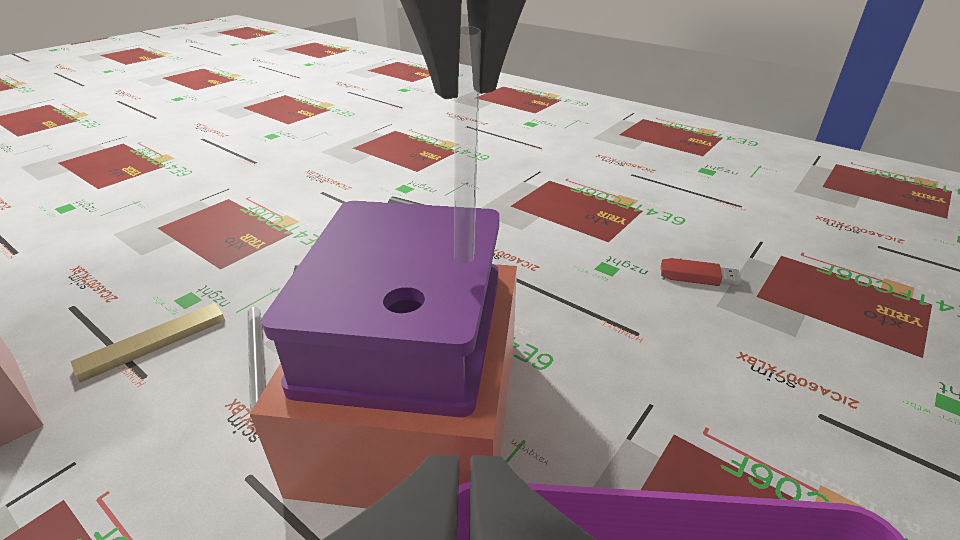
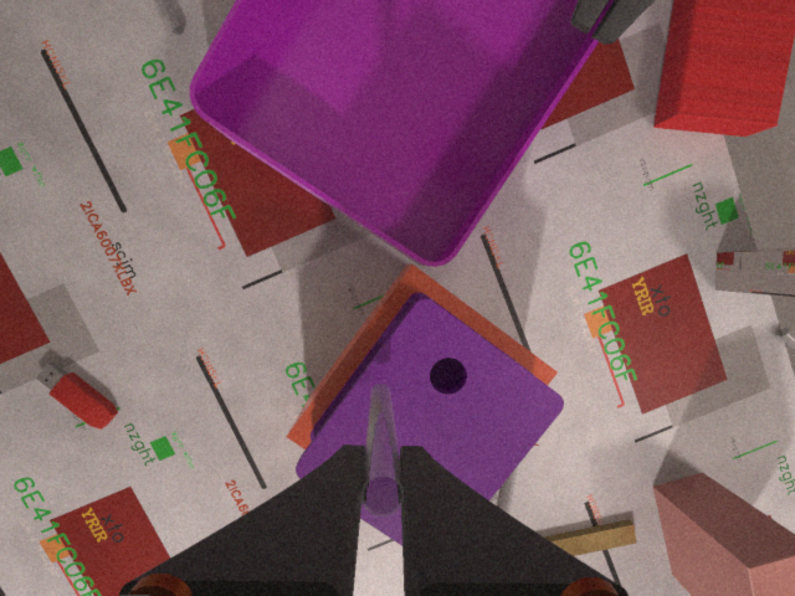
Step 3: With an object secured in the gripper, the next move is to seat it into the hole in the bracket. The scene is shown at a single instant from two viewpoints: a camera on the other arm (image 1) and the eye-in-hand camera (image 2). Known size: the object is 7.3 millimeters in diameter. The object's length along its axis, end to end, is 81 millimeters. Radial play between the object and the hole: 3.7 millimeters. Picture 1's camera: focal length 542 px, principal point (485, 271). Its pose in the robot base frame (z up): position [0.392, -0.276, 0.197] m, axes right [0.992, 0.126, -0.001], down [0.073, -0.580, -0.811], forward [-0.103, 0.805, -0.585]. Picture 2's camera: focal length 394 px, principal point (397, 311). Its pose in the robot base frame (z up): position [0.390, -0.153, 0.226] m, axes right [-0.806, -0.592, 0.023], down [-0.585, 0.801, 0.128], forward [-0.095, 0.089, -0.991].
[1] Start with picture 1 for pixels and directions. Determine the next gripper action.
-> Swing the object's tail end 7° away from the viewer, pivoting on its tip. Shift the object 23 mm to the left and 14 mm toward the viewer. Then guide it straight in.
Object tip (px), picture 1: (464, 256)
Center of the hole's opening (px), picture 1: (403, 299)
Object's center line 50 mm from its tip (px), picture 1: (466, 134)
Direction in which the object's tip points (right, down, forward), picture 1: [-0.04, 0.74, 0.68]
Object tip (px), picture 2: (380, 393)
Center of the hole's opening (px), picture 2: (448, 376)
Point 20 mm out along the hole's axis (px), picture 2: (457, 393)
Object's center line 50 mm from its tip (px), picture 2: (381, 436)
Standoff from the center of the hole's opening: 7 mm
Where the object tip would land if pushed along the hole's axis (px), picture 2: (380, 387)
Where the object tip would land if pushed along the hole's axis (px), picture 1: (464, 272)
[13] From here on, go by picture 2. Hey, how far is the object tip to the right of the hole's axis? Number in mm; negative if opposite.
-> -27
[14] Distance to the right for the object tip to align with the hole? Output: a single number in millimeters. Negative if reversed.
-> +27
